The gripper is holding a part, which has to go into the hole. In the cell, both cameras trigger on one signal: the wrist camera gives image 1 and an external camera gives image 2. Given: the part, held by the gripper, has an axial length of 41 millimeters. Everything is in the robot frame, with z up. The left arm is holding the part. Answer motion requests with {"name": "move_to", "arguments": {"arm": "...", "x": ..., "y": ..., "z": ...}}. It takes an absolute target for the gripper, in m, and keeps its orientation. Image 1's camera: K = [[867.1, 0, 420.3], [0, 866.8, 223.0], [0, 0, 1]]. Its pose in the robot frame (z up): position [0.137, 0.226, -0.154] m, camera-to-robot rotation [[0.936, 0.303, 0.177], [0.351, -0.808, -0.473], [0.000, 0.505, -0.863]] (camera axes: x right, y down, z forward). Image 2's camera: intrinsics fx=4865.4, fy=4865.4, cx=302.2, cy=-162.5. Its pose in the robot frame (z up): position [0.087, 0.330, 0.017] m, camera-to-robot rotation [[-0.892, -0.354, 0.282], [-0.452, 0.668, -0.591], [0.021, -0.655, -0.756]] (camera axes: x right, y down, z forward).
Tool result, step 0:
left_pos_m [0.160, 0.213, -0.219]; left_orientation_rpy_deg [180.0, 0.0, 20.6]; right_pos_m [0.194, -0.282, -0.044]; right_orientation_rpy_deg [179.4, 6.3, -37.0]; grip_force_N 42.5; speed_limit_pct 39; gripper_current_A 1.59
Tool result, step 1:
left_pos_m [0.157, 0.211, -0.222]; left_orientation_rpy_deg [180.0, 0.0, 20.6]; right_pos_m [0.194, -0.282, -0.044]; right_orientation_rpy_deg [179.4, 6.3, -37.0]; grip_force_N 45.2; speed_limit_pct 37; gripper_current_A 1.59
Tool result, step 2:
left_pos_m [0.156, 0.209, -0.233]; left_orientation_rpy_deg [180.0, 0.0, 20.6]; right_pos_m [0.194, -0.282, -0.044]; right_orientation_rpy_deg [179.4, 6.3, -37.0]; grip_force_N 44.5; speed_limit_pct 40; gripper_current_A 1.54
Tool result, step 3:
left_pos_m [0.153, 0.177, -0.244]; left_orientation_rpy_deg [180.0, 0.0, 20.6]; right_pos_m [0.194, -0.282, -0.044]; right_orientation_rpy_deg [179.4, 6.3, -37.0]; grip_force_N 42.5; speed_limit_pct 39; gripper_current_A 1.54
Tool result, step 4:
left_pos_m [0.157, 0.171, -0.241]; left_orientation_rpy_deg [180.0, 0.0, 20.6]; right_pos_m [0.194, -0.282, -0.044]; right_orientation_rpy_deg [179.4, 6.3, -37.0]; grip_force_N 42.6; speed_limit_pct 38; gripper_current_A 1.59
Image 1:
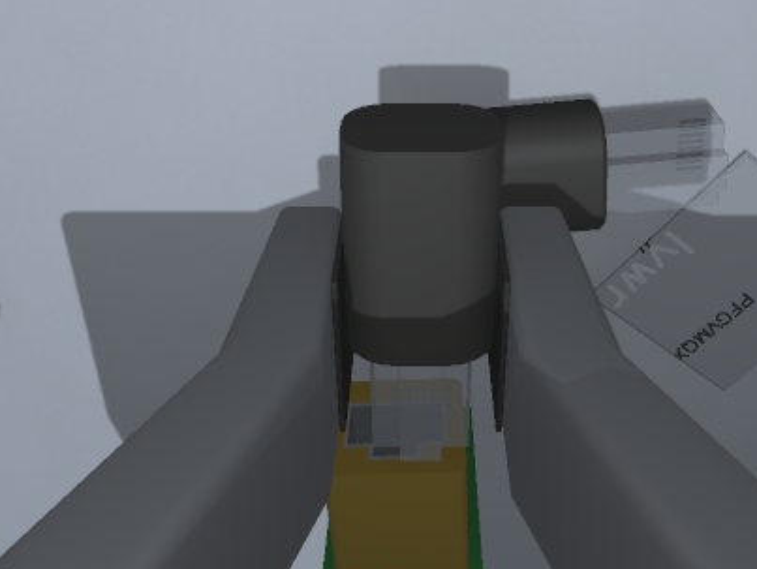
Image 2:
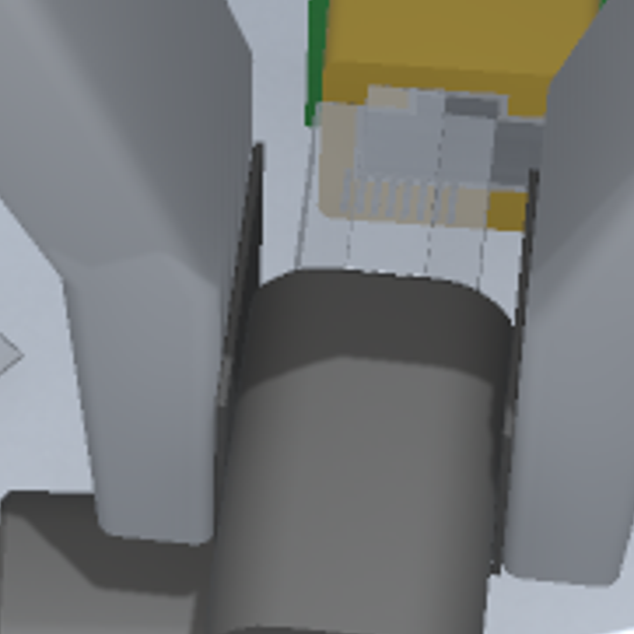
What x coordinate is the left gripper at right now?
0.157
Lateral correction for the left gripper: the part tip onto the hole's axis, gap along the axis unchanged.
{"name": "move_to", "arguments": {"arm": "left", "x": 0.154, "y": 0.170, "z": -0.244}}
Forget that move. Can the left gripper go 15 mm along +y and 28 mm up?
{"name": "move_to", "arguments": {"arm": "left", "x": 0.157, "y": 0.186, "z": -0.213}}
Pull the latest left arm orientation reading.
[180.0, 0.0, 20.6]
